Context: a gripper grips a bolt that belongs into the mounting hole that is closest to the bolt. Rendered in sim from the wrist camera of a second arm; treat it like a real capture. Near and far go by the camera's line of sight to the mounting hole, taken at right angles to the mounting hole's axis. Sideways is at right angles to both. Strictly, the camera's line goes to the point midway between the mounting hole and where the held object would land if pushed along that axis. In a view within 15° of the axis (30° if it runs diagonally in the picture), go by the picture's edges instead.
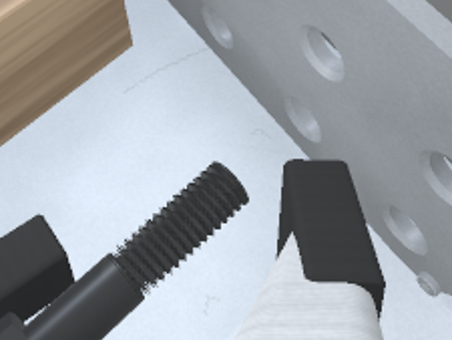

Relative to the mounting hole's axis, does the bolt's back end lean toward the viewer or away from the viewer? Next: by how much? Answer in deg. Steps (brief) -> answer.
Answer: If it were straight, the bolt would be seen about 77° from end-on
It's seen about 76° from end-on
Its back end leans 77 - 76 = 1° toward the viewer, so its leading end points away from the viewer
=> toward, 1 degree
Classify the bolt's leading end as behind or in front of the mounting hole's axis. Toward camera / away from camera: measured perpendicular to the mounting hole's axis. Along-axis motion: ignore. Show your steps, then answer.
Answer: Leading end at [231, 181], mounting hole at [320, 53]
Gap along the axis ≈ 31.4 mm
Pushed straight in, it lands at [356, 87]
Its miss has a component of 8.0 px toward the viewer
Scale that way ≈ 2.25 px/mm
Offset = 8.0 / 2.25 = 3.6 mm
=> in front
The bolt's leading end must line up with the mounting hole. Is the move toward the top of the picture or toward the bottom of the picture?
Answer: up
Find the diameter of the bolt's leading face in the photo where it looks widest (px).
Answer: 54 px
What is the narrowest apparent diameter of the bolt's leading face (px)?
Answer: 13 px
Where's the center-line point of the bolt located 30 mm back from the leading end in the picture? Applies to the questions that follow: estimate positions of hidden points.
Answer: [98, 301]
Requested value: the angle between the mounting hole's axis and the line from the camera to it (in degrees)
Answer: 64 degrees
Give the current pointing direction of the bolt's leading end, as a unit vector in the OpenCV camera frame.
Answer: [0.73, -0.58, 0.36]
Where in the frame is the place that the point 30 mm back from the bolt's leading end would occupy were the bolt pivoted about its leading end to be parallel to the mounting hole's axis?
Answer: [89, 287]
